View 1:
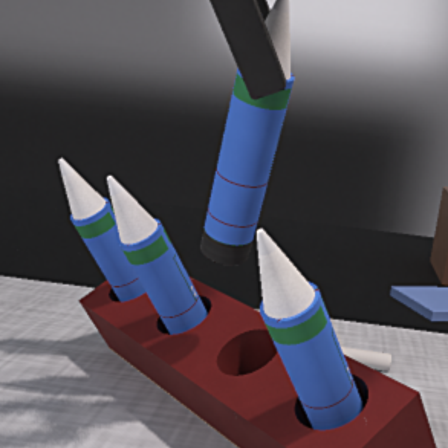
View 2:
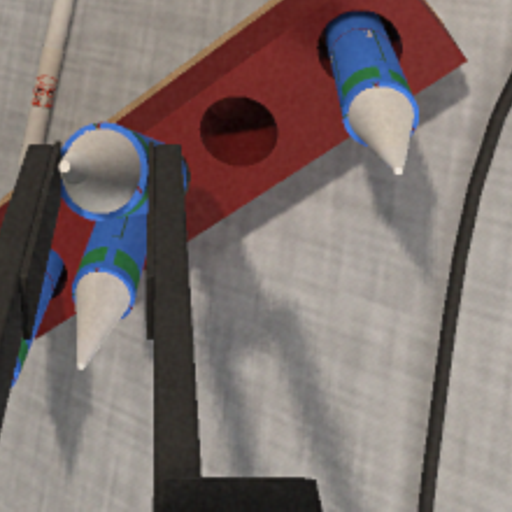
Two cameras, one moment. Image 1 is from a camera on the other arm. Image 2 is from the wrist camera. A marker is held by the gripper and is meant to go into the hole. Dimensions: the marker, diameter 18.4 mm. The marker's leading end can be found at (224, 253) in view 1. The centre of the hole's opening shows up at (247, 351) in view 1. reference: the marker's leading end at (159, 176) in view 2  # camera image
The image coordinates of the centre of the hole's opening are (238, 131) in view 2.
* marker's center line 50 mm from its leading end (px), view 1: (253, 128)
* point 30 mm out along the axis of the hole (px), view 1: (217, 290)
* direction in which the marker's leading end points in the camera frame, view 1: [-0.25, 0.79, 0.57]
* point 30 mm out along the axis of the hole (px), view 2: (234, 184)
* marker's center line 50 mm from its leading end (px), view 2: (122, 172)
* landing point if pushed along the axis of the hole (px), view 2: (173, 123)
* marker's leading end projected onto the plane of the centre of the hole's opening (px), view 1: (253, 316)
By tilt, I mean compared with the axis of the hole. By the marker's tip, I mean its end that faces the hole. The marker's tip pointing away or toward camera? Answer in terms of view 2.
away
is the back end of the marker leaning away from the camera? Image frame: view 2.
no
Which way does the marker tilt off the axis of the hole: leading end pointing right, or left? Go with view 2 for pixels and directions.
right
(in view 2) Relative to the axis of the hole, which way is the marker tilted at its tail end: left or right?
left
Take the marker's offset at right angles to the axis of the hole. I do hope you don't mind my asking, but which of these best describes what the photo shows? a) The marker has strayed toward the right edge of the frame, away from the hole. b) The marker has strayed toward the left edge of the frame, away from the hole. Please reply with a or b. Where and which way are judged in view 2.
b
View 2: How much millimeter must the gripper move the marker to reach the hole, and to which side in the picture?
21.5 mm to the right
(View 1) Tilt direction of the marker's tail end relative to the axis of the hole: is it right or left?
right
